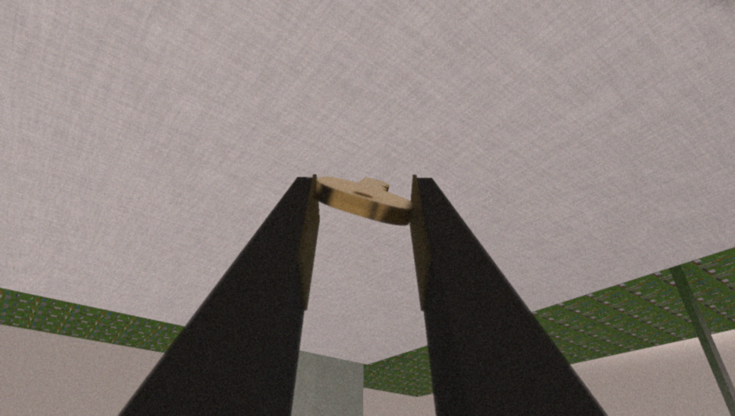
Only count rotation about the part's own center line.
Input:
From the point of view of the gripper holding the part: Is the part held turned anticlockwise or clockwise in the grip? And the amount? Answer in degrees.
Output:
16 degrees clockwise
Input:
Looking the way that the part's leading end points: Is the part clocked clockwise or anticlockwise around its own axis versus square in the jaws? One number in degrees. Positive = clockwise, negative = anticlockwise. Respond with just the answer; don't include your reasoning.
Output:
+16
